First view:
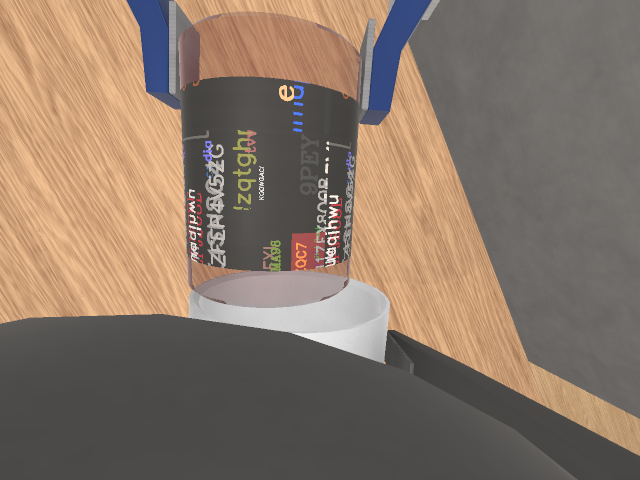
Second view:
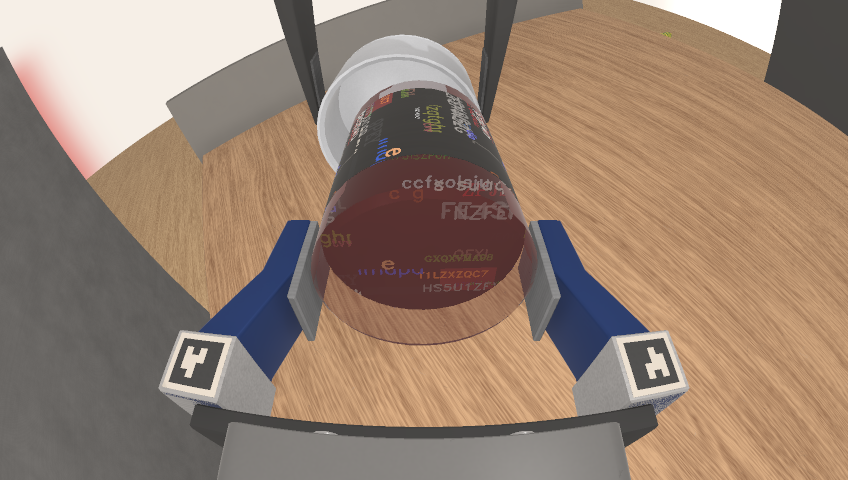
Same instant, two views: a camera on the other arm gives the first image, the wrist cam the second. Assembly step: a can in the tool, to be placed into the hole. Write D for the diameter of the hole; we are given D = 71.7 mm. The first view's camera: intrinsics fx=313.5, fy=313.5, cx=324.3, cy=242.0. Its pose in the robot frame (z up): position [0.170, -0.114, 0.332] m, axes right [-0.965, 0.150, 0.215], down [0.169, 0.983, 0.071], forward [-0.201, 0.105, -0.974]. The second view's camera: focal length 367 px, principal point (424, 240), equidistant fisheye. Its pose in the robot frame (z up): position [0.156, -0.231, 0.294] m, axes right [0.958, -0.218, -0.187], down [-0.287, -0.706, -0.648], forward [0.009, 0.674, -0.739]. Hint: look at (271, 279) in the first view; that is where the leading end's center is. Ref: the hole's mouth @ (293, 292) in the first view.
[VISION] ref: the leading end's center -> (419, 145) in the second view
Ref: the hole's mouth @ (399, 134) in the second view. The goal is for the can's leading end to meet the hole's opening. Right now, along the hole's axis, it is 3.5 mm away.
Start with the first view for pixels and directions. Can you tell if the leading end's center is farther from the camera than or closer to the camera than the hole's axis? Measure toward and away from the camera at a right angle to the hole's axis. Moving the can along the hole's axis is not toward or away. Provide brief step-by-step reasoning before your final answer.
The first view: leading end at (271, 279), hole at (293, 292)
The second view: leading end at (419, 145), hole at (399, 134)
Let g be the gap along the axis, d the offset away from the first view's camera, and s the offset to the right in the first view
s ≈ -8.9 mm
In the first view it looks 4.7 mm out along the axis: 0.95 g + 0.3 d + 0.01 s = 4.7
In the second view it looks 3.9 mm out along the axis: 0.47 g + 0.86 d + 0.21 s = 3.9
Solving: g = 3.5 mm, d = 4.8 mm
=> Farther
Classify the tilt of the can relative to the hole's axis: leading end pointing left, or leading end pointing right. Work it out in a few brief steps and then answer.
Leading end at (271, 279)
50 mm back along its center line: (273, 156)
If it were straight, that would be at (277, 157)
The difference has a component of 4.3 px left
At about 2.58 px/mm, that's 4.3 / 2.58 = 1.7 mm
Its rear end leans asin(1.7 / 50) = 2° that way, so its leading end points right
=> Right
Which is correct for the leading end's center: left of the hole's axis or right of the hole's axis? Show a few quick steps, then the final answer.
Leading end at (271, 279), hole at (293, 292)
Gap along the axis ≈ 3.5 mm
Pushed straight in, it lands at (271, 287)
Its miss has a component of 21.7 px left
Scale that way ≈ 2.43 px/mm
Offset = 21.7 / 2.43 = 8.9 mm
=> Left
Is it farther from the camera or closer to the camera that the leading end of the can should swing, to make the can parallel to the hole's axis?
Closer
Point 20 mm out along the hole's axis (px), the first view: (295, 243)
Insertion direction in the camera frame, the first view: [-0.07, 0.99, 0.14]
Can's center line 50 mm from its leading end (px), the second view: (421, 210)
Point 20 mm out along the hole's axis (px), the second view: (396, 156)
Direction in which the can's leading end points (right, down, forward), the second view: [-0.03, -0.66, 0.75]
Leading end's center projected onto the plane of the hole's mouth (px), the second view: (419, 141)
